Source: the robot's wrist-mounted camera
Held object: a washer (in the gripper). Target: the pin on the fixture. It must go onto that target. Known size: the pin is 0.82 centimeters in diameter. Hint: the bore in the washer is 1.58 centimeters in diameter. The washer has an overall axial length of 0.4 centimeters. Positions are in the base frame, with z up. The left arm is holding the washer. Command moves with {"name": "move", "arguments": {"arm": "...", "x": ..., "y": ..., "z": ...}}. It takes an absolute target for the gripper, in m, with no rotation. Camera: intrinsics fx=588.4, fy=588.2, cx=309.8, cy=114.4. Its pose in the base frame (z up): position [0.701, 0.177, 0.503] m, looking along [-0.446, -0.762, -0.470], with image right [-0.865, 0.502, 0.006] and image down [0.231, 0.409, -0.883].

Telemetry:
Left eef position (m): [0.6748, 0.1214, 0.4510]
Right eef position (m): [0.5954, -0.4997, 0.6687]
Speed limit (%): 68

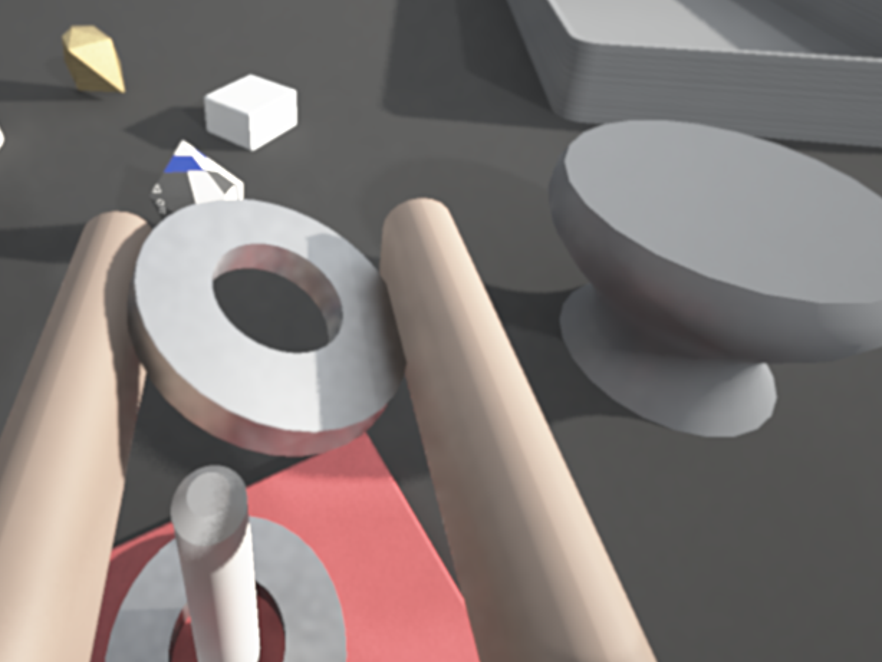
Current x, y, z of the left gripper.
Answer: [0.6748, 0.1214, 0.4510]
